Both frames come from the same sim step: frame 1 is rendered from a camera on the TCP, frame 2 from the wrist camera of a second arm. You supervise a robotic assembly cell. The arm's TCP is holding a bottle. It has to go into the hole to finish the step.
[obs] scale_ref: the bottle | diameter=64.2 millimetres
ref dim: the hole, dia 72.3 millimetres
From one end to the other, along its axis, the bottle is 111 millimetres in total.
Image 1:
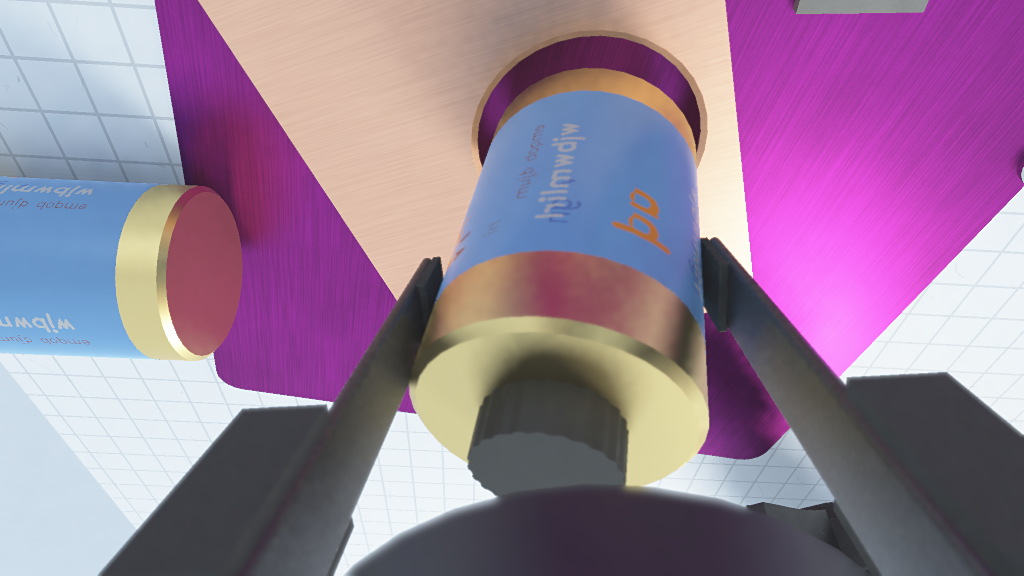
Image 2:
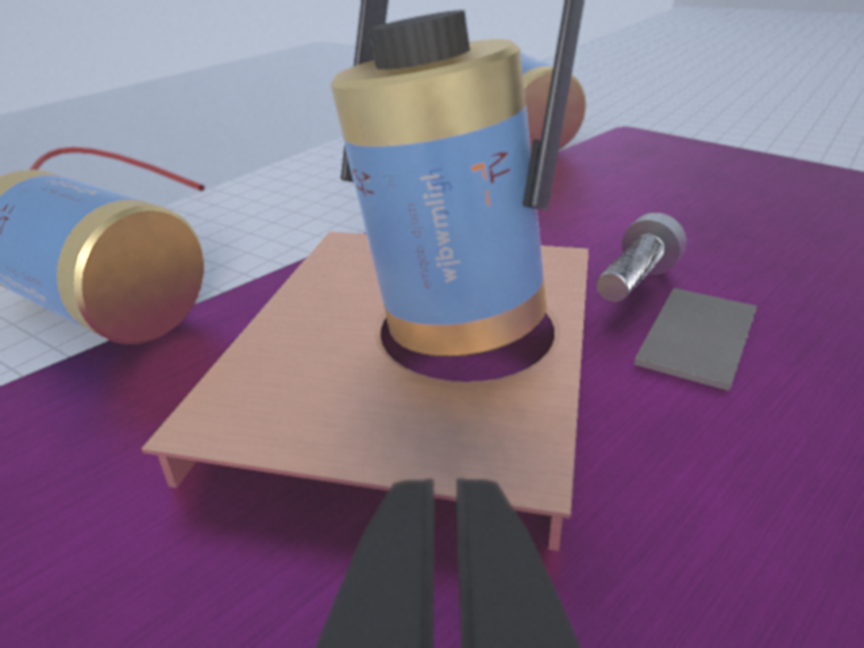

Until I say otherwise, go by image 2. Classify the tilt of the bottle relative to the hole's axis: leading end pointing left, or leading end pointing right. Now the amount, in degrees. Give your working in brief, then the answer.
Leading end at (467, 316)
50 mm back along its center line: (447, 199)
If it were straight, that would be at (466, 200)
The difference has a component of 19.7 px left
At about 2.72 px/mm, that's 19.7 / 2.72 = 7.2 mm
Its tail end leans asin(7.2 / 50) = 8° that way, so its leading end points right
Answer: Right, 8°
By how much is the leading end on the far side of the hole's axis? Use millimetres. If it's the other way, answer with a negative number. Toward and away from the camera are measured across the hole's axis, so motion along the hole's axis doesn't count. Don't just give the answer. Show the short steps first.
Image 2: leading end at (467, 316), hole at (466, 326)
Image 1: leading end at (592, 160), hole at (587, 146)
Let g be the gap along the axis, d the offset away from image 2's camera, and s the offset to the right in image 2
s ≈ 0.3 mm
In image 2 it looks 4.2 mm out along the axis: 0.84 g + 0.54 d = 4.2
In image 1 it looks 4.4 mm out along the axis: 0.54 g - 0.8 d - 0.27 s = 4.4
Solving: g = 6.0 mm, d = -1.6 mm
Answer: -1.6
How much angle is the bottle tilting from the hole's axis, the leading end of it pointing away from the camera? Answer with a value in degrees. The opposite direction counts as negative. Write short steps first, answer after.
If it were straight, the bottle would be seen about 58° from end-on
It's seen about 62° from end-on
Its tail end leans 62 - 58 = 4° farther from the camera, so its leading end points closer to the camera
Answer: -4
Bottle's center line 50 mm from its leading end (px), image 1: (576, 266)
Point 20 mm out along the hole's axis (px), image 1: (592, 182)
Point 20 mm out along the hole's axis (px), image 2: (466, 284)
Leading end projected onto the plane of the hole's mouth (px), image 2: (467, 328)
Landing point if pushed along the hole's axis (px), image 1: (590, 149)
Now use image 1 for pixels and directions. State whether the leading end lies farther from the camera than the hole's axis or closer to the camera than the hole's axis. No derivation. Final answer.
Farther
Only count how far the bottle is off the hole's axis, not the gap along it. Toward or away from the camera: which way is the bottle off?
Away from the camera
